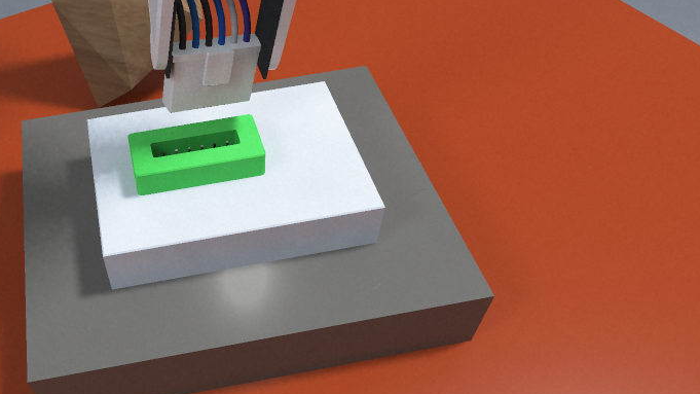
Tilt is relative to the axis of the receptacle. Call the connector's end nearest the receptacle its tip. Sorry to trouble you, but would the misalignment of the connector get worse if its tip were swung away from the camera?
No
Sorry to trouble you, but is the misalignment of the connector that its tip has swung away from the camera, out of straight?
No
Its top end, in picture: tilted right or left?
right
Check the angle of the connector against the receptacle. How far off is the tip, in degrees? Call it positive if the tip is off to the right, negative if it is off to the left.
-10°
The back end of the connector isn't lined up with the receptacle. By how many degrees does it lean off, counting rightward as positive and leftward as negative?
+10°
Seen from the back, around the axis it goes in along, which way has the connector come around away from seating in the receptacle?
Counterclockwise
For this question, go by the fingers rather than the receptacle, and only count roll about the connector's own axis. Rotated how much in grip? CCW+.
+13°
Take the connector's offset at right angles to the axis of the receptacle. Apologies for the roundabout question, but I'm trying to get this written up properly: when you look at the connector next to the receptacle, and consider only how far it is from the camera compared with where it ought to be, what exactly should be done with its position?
Move it closer to the camera
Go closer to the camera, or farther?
Closer.
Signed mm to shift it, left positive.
4.6 mm
